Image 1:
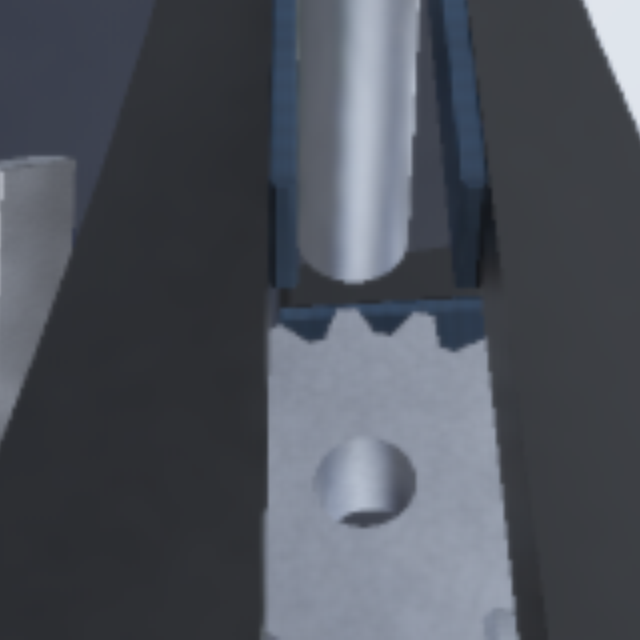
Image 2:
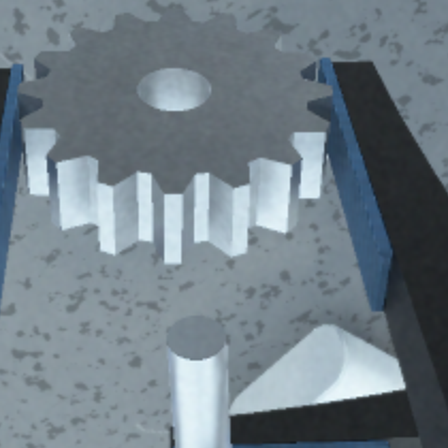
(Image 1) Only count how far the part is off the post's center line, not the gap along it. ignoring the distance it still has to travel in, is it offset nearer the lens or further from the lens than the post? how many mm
further from the lens, 1 mm

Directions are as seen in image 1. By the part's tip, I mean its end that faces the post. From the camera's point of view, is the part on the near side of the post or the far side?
The far side.

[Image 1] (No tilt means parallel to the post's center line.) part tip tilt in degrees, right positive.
-4

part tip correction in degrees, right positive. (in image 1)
4

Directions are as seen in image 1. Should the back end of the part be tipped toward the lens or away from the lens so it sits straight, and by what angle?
Away from the lens, 3°

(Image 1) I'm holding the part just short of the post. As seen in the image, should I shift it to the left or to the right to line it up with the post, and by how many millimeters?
To the left, 1 mm
